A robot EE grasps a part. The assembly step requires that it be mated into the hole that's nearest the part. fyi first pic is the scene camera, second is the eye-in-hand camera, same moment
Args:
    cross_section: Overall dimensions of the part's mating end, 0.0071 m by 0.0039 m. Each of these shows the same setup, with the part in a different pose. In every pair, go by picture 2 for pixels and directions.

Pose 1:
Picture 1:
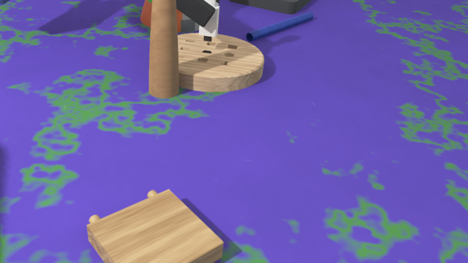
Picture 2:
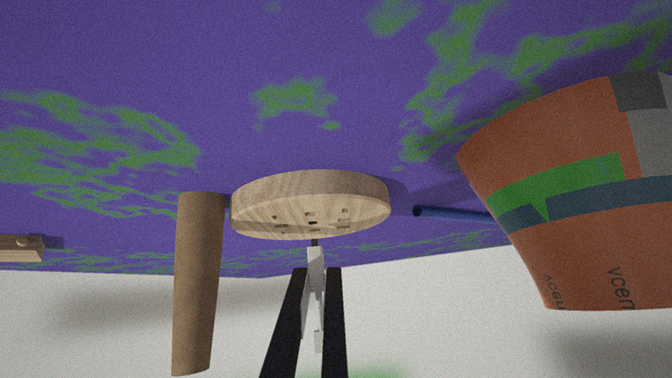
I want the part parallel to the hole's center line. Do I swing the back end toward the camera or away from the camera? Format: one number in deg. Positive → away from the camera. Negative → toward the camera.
0

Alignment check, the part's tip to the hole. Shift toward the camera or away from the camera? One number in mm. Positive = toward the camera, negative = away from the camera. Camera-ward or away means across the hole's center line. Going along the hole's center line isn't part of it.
0
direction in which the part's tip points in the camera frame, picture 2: [-0.10, -0.93, 0.34]
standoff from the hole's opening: 10 mm

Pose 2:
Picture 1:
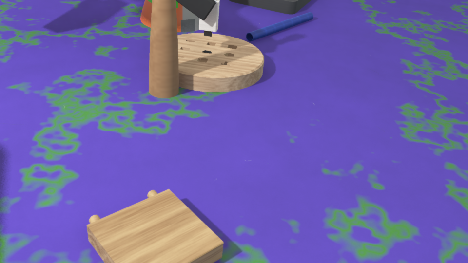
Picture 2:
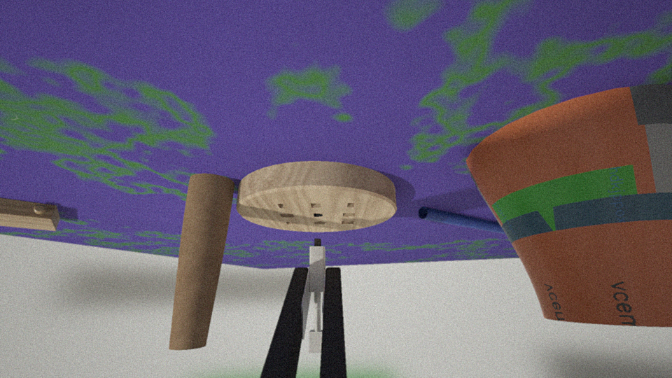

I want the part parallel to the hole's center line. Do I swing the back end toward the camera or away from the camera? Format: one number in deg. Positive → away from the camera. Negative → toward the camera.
0

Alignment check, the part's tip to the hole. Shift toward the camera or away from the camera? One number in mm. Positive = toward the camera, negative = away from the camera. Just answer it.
0
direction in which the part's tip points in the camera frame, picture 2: [-0.01, -0.94, 0.34]
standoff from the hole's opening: 15 mm

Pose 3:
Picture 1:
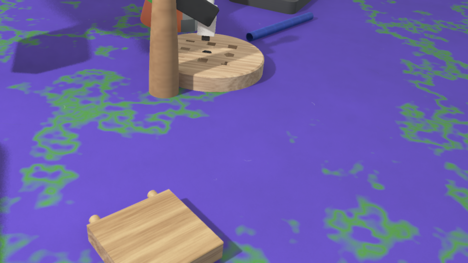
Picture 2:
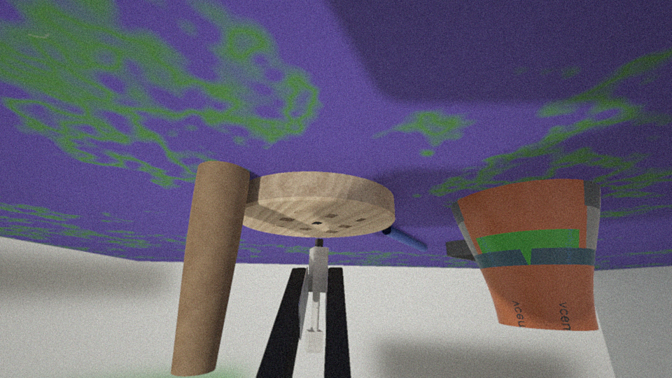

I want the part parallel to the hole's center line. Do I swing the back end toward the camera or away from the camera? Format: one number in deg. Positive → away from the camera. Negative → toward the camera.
-1

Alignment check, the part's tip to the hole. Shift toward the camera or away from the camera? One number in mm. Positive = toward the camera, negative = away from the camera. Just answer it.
-2
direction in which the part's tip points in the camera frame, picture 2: [0.04, -0.95, 0.32]
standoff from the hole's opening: 10 mm
